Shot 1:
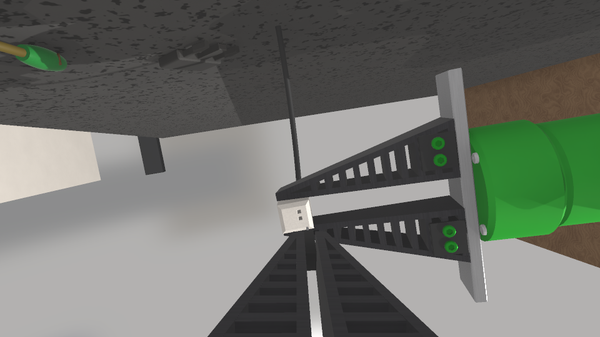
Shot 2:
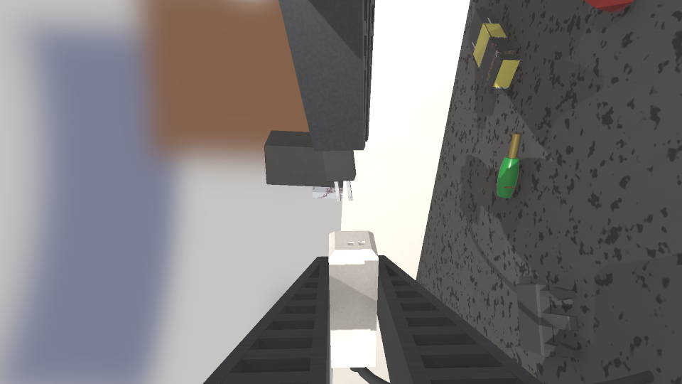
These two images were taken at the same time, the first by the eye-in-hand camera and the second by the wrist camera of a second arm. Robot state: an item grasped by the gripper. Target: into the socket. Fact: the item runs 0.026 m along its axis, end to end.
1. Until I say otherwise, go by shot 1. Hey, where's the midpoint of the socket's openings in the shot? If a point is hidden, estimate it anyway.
(299,215)
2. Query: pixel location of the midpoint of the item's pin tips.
(307,231)
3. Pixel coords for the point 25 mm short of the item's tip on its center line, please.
(310,259)
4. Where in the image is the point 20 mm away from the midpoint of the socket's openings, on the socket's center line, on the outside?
(299,227)
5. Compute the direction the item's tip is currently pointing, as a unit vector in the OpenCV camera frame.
[-0.02, -0.26, 0.96]
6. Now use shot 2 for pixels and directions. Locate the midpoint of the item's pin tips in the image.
(344,200)
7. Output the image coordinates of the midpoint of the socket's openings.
(356,243)
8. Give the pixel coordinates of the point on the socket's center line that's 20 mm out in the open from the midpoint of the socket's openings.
(356,184)
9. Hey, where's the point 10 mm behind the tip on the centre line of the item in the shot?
(340,168)
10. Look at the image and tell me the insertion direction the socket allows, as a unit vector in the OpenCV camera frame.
[0.01, 0.93, 0.37]
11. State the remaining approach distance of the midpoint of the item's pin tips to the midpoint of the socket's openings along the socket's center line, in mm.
16.1 mm
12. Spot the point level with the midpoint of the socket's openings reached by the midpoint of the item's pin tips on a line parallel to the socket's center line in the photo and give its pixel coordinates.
(345,248)
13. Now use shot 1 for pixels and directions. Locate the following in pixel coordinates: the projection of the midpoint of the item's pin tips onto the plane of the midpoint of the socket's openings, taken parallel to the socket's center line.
(306,220)
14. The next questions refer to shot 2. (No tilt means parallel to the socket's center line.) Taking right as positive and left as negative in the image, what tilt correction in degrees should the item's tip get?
-7°
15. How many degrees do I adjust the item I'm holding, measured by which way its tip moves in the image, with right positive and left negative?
-7°
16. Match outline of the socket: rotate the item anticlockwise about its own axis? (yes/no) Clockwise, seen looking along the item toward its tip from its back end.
yes
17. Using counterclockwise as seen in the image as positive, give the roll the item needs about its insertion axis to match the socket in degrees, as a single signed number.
11
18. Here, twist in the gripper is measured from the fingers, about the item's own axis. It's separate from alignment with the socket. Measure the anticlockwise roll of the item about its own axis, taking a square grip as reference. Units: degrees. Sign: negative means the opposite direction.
0
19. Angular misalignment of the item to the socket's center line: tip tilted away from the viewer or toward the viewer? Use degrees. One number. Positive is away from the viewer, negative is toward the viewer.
+1
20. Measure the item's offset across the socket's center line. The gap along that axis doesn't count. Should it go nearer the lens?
No
